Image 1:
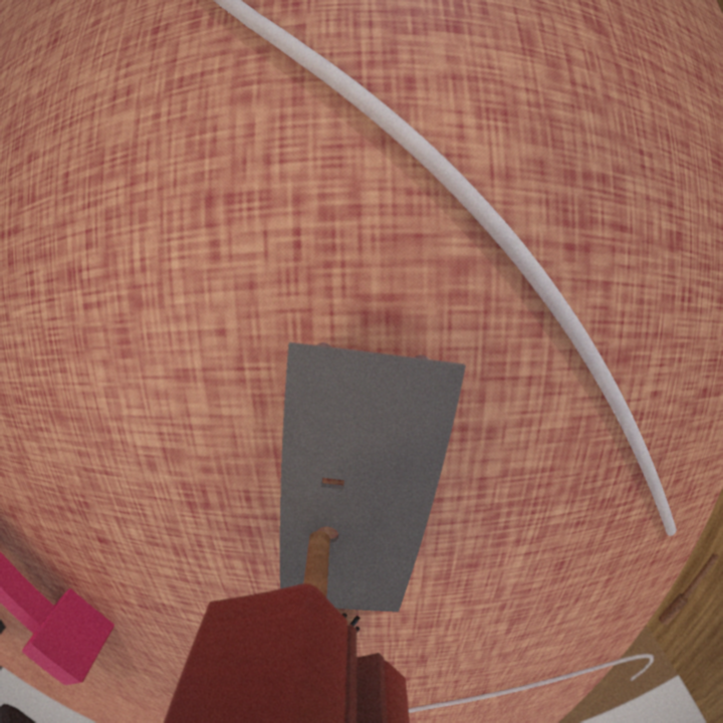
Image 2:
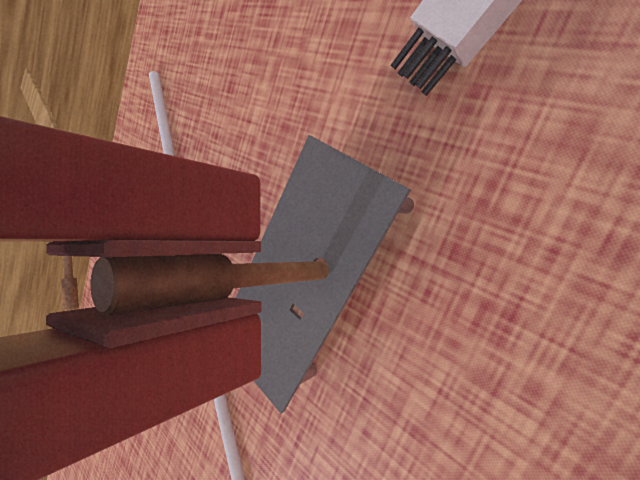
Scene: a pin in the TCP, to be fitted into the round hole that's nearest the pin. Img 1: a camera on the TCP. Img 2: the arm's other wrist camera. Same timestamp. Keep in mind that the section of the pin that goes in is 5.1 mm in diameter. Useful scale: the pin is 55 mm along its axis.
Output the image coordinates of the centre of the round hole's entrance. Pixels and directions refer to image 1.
(327, 535)

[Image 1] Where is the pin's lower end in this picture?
(319, 538)

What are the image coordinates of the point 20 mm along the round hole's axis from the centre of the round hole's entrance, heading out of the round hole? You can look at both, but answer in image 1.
(320, 597)

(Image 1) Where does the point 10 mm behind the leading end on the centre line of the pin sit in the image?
(317, 568)

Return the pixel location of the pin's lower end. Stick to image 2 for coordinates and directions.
(321, 270)

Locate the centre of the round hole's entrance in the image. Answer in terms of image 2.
(319, 267)

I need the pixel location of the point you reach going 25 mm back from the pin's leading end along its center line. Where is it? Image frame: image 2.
(254, 274)

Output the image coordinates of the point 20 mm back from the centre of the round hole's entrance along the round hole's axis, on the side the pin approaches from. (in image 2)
(270, 272)

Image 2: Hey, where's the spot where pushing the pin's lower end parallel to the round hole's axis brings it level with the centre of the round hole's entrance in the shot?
(324, 270)

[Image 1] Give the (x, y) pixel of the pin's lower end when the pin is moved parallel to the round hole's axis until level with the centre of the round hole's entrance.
(320, 535)

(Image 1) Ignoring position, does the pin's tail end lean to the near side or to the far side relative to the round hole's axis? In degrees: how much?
far side, 1 deg

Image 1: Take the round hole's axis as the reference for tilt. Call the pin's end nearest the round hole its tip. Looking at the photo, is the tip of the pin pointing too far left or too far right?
It's pointing too far left.

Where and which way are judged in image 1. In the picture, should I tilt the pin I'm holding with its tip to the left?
No

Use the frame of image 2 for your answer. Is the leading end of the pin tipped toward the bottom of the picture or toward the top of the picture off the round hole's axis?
down

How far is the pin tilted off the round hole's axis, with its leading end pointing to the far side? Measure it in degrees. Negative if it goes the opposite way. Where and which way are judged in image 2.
-1
